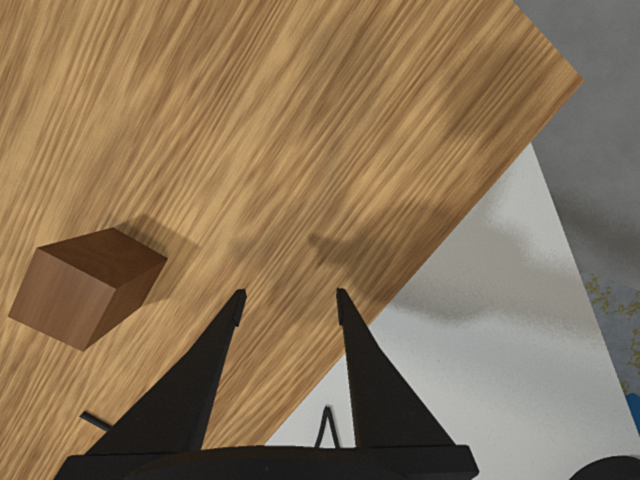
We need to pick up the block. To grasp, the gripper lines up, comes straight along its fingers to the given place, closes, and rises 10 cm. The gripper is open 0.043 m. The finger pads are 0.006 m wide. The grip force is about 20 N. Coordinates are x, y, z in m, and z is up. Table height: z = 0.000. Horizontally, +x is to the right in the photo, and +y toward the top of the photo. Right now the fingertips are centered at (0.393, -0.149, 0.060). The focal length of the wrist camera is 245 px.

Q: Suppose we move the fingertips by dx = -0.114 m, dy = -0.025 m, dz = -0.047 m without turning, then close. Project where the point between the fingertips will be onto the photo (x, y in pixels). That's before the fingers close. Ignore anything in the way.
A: (129, 295)

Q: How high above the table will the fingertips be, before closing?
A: 0.012 m

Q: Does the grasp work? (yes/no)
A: no

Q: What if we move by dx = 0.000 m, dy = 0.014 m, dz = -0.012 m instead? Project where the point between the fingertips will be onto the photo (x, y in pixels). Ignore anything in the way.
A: (292, 256)
